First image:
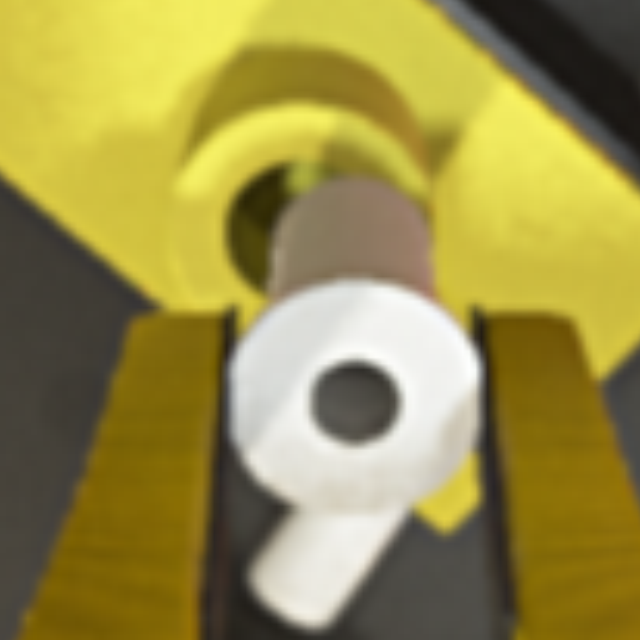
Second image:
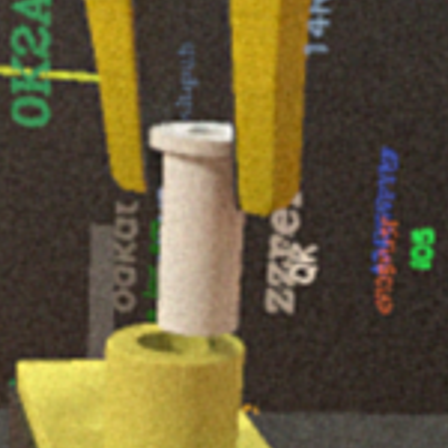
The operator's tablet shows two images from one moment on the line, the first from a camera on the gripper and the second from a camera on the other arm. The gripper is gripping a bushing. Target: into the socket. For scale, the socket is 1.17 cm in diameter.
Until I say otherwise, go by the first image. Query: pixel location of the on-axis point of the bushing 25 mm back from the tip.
(355, 385)

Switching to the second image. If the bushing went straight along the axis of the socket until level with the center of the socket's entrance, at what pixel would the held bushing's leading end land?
(196, 347)

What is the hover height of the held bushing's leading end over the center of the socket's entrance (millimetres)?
3 mm

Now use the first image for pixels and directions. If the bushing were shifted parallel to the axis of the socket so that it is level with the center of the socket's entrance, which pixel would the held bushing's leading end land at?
(352, 235)

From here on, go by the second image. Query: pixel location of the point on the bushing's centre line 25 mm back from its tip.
(206, 150)

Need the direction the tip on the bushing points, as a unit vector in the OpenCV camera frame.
[-0.05, 0.93, 0.35]

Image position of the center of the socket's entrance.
(175, 342)

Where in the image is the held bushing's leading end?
(197, 324)

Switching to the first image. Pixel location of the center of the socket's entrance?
(300, 234)

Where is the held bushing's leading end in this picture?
(352, 251)

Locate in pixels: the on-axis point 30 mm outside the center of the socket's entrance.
(291, 393)
